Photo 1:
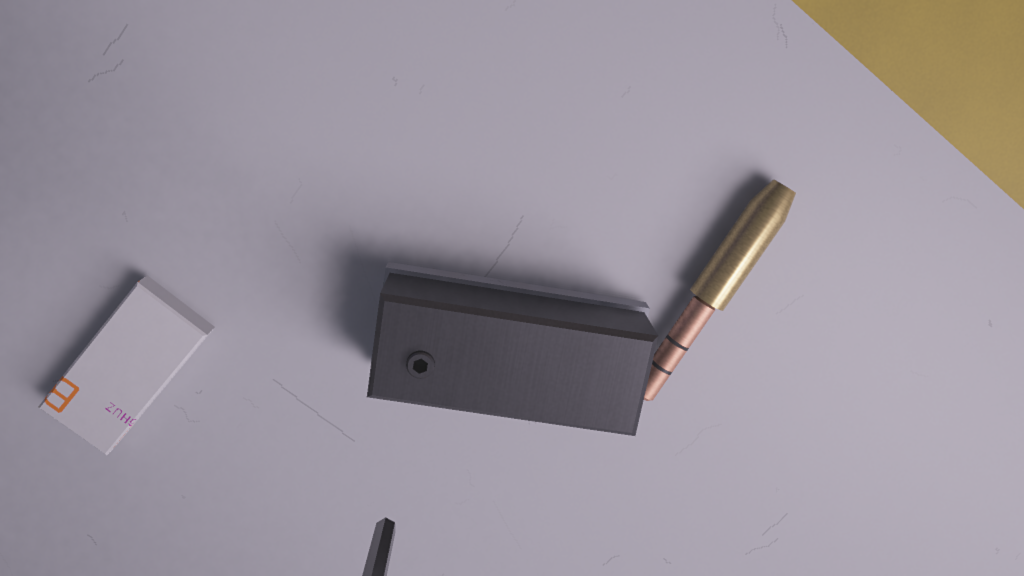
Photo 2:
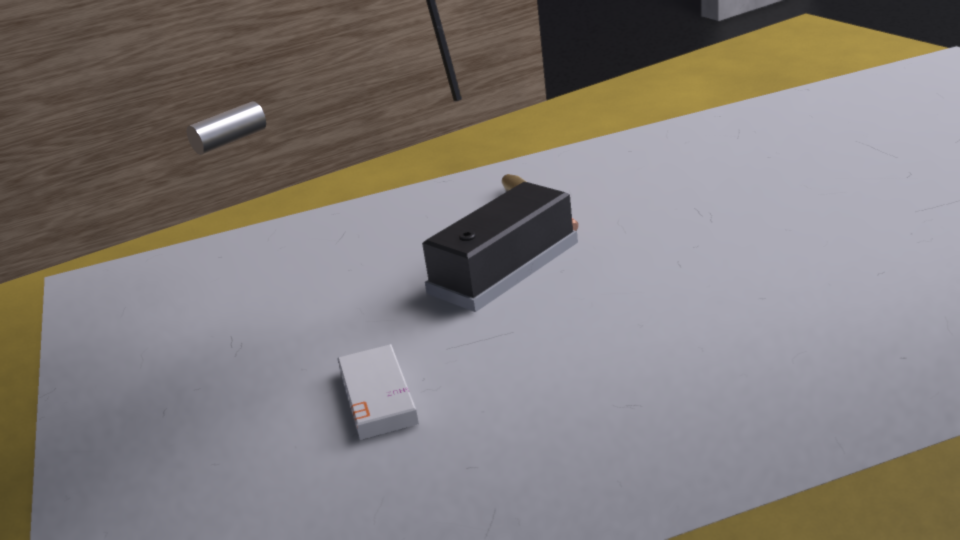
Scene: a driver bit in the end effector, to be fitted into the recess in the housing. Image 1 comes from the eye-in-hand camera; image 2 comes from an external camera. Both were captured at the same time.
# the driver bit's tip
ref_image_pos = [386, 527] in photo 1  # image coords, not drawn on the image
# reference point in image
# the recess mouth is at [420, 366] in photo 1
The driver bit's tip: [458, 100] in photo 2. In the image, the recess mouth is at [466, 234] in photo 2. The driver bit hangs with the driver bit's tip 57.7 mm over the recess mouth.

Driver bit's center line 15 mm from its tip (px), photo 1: [376, 565]
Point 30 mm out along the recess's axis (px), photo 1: [407, 422]
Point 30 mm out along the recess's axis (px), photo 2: [457, 165]
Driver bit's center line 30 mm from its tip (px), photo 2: [436, 20]
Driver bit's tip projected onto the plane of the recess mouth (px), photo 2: [477, 237]
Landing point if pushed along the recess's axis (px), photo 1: [417, 388]
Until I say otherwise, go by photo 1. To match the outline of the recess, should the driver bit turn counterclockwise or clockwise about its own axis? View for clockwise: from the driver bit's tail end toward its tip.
Clockwise
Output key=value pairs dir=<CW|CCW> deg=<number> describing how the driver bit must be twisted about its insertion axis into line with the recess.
dir=CW deg=10
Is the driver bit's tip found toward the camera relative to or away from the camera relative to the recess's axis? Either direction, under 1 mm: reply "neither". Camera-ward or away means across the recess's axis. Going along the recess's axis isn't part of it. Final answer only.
Away
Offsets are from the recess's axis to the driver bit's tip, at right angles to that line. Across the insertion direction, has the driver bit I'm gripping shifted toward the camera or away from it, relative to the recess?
It has shifted away from the camera.
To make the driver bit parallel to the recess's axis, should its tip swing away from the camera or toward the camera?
Toward
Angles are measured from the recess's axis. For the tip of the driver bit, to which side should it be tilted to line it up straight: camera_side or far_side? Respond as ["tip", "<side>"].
["tip", "camera_side"]
